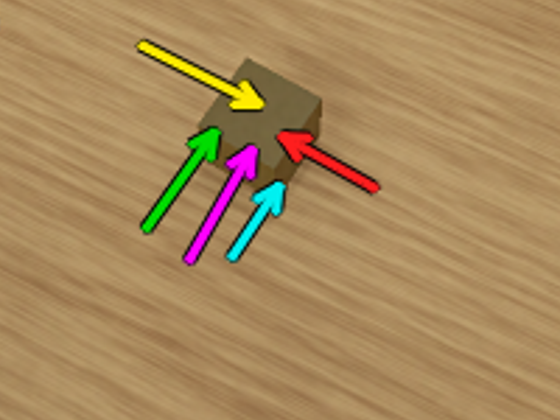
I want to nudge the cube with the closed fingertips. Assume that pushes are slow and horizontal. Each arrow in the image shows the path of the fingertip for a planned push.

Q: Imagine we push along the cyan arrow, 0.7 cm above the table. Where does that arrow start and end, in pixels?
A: From (232, 256) to (279, 186)

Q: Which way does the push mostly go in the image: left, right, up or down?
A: up

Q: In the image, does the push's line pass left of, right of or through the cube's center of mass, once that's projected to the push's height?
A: Right of it

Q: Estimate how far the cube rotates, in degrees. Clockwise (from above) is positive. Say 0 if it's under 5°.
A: -30
